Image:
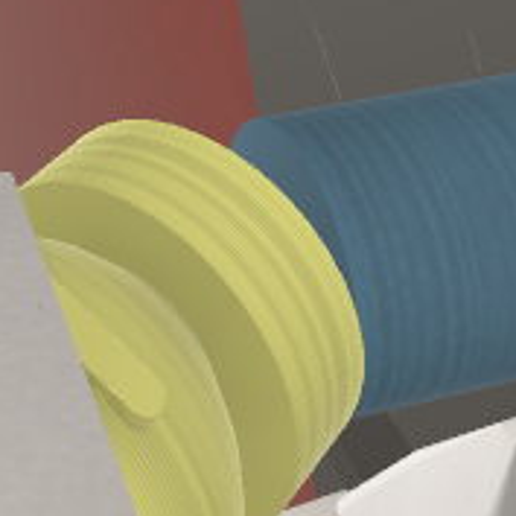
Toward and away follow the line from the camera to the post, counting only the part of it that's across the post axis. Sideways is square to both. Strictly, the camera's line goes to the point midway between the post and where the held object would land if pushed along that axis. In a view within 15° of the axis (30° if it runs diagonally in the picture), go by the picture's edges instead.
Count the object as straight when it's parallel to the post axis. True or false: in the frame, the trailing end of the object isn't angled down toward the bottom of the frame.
False
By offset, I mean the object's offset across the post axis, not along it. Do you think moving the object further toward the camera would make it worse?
Yes
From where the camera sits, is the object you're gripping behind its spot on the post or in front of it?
In front
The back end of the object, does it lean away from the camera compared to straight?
No
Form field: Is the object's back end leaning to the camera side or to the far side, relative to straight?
The back end leans 27° to the camera side.
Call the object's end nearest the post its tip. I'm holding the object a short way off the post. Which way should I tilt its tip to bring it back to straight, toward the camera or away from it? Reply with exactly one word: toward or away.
toward
